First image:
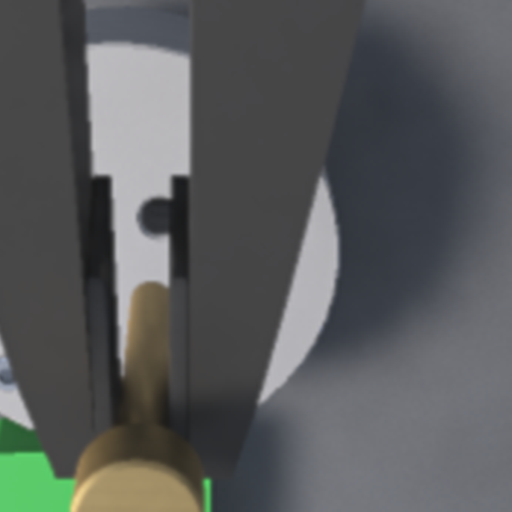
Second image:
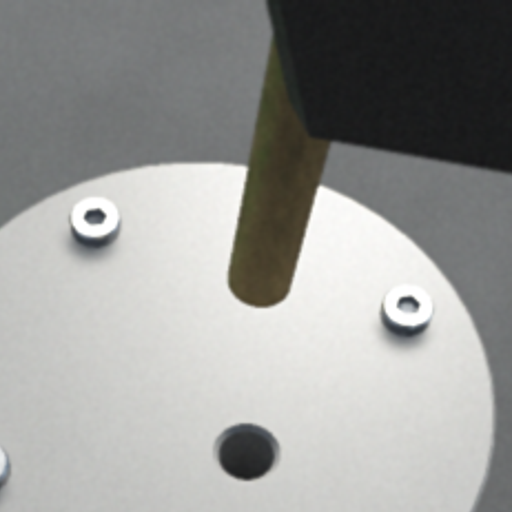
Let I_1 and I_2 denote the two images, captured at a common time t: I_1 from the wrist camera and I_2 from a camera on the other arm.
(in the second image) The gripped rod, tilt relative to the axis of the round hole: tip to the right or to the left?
left

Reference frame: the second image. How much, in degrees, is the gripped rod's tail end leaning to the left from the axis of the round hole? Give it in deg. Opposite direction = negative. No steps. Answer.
-5

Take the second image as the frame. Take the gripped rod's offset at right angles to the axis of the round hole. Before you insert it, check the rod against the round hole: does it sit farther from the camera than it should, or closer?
Farther

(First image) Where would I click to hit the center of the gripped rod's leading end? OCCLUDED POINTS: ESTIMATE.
(151, 301)

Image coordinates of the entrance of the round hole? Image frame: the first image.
(161, 217)

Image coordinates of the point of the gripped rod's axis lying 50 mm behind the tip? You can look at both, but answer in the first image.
(141, 463)

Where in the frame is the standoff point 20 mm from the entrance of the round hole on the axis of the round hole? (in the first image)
(159, 268)

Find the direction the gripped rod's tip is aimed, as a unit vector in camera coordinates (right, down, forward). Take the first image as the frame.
[0.00, -0.40, 0.92]

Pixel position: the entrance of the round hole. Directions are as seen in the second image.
(246, 452)

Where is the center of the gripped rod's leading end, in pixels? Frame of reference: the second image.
(259, 280)

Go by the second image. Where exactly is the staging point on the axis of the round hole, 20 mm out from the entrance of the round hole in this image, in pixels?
(258, 351)

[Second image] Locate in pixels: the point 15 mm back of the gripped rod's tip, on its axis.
(286, 164)

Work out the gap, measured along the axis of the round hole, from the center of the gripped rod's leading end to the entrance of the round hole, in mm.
29.6 mm

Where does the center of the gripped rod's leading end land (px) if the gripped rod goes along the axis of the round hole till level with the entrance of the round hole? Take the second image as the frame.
(241, 444)

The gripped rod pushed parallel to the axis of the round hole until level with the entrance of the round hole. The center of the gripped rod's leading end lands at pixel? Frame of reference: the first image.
(155, 222)
